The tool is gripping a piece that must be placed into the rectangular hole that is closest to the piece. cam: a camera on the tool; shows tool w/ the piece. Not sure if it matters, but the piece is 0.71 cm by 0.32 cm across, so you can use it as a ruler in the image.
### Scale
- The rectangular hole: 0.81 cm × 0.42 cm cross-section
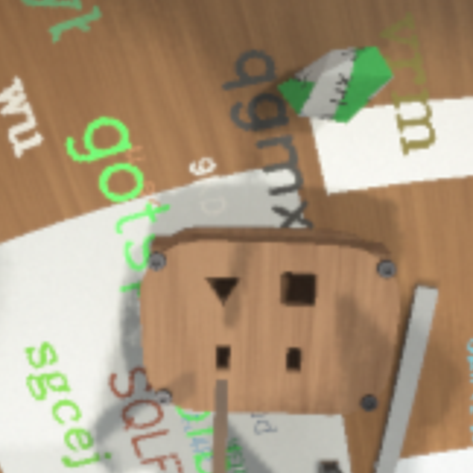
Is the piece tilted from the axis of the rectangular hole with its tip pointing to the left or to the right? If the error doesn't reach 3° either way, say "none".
none
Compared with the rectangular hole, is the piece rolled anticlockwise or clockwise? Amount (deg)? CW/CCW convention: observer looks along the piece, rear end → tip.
Unclear from this view: probably between 10.0° clockwise and 22.0° anticlockwise. A closer look or another angle would help.
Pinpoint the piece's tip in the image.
[221, 391]
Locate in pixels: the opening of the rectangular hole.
[222, 358]
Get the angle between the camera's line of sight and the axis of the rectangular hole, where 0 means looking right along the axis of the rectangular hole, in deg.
24.2°
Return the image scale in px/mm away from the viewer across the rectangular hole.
3.0
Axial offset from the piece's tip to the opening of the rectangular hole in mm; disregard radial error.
22.1 mm
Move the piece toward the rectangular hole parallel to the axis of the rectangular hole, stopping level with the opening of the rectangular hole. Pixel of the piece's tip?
[222, 358]
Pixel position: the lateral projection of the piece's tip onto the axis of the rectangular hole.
[221, 391]
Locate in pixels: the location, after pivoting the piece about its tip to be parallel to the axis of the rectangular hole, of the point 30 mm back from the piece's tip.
[219, 450]
